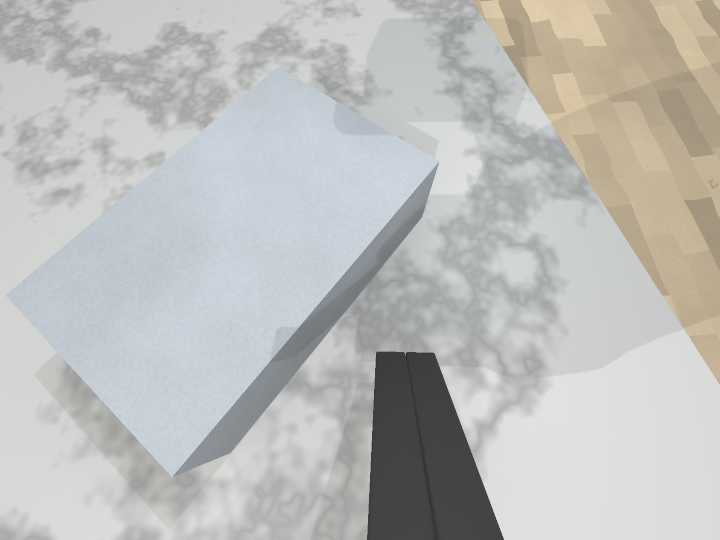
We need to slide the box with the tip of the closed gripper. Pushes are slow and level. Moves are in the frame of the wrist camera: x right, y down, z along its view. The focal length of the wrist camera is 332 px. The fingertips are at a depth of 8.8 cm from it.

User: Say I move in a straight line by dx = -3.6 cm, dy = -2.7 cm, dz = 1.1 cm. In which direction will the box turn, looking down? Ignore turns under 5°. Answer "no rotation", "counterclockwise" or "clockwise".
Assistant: no rotation

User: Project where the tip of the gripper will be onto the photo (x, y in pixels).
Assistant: (279, 269)
